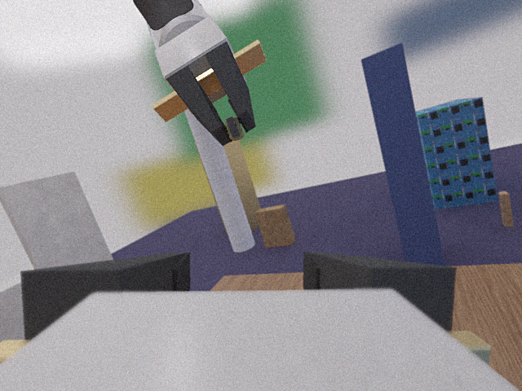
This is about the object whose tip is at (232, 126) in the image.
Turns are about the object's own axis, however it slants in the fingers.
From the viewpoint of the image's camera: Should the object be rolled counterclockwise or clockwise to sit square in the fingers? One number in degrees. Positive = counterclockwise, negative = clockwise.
10.7
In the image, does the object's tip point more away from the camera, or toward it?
Toward
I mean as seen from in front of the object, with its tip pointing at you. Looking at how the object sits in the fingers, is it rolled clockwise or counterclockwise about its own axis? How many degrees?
Clockwise, 10.7 degrees
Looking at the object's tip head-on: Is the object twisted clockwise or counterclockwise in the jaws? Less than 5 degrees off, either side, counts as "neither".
Clockwise
